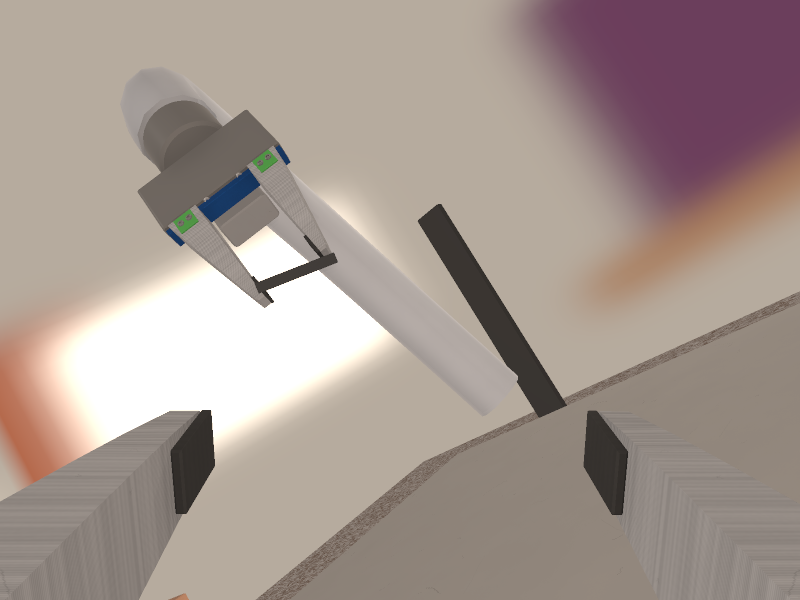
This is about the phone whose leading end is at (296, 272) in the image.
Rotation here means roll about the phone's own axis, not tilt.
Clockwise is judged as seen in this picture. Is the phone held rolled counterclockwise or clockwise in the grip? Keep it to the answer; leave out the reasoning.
Clockwise

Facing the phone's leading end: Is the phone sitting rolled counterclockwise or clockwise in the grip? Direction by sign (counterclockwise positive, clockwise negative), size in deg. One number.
-17

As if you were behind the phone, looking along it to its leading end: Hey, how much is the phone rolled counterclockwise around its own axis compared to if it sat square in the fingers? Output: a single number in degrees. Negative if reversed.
+17
